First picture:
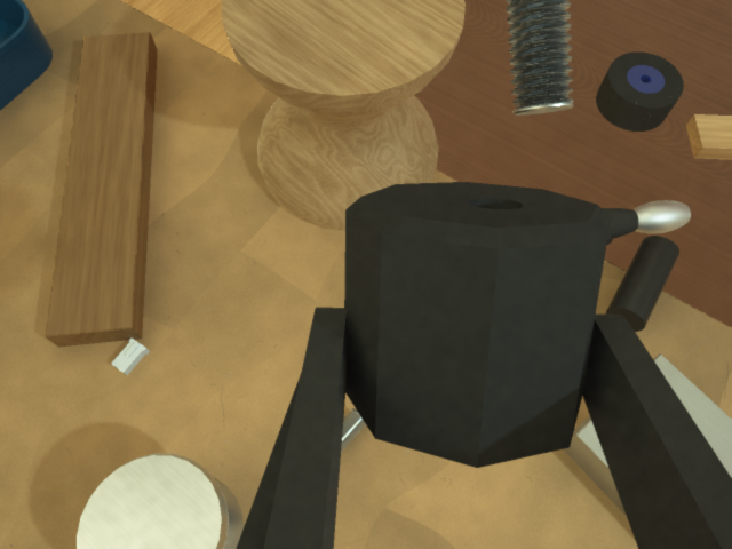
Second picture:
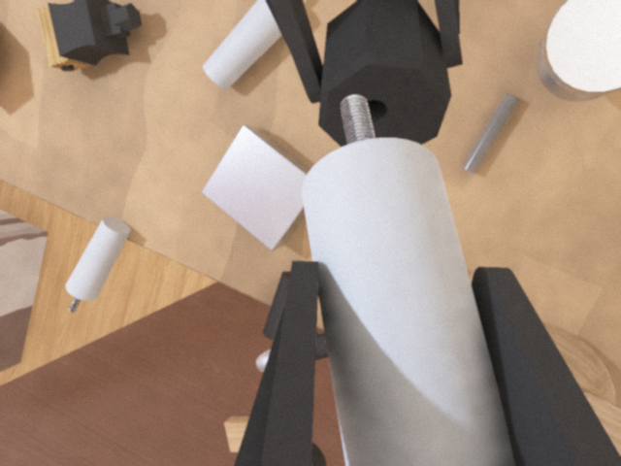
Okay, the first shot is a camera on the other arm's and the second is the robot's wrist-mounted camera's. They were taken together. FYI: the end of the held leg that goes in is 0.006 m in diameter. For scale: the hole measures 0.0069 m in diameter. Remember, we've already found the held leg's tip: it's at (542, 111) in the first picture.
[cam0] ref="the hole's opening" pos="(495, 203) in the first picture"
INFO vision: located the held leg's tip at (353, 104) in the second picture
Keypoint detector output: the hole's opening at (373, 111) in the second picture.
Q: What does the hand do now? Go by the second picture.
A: Tilt the held leg's tail end 9 degrees left and 6 degrees toward the camera, pivoting on its tip. Shift the held leg 4.5 mm right and 11.4 mm away from the camera. Then push it straight in.
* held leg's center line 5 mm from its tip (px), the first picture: (540, 57)
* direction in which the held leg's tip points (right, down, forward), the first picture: [0.10, 0.98, 0.18]
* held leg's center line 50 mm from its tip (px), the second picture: (399, 320)
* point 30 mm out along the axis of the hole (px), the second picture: (374, 204)
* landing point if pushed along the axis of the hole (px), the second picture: (354, 71)
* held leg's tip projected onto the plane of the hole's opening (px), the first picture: (529, 226)
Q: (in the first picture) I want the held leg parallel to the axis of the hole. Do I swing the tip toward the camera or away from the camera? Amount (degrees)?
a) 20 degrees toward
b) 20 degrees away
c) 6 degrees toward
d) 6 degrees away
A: d
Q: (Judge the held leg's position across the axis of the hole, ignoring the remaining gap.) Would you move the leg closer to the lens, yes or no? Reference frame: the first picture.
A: No
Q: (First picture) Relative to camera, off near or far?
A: Near
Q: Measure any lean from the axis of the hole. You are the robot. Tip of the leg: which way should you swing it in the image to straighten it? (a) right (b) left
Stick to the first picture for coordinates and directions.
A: b
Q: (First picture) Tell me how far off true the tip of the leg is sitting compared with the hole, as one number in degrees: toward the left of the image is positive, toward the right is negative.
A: -9°
